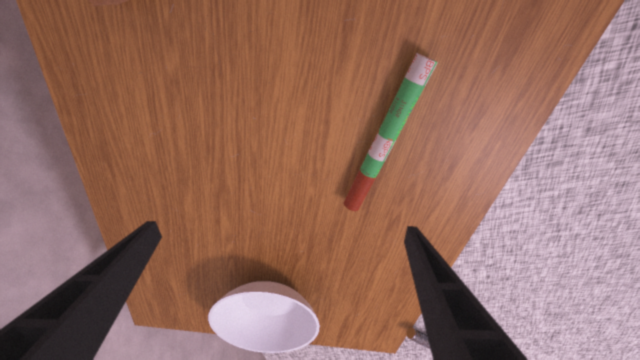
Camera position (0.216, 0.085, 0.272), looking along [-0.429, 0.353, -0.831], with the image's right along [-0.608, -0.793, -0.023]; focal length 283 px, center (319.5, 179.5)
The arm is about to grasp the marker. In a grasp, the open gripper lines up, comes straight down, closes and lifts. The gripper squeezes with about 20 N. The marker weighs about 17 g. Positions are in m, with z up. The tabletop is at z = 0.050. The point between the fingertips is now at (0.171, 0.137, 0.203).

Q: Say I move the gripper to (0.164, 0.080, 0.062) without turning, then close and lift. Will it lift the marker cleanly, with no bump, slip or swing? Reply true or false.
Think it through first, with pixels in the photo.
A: Open fingertips: (318, 56) and (439, 57)
Their height above the table: 0.012 m
Way in: clear.
The fingers overlap it by 0.004 m from their tips.
They meet a corner or a slope.
That's too steep for friction to hold.
Answer: false

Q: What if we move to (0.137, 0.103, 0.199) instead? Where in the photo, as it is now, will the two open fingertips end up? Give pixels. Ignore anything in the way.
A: (302, 237) and (537, 242)

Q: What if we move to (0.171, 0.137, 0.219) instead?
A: (131, 269) and (418, 275)

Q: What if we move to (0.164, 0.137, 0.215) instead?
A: (159, 270) and (425, 276)

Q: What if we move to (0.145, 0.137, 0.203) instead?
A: (217, 270) and (438, 274)

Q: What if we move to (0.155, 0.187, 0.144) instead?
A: (182, 213) and (321, 216)

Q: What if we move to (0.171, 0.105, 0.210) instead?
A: (216, 197) and (521, 202)
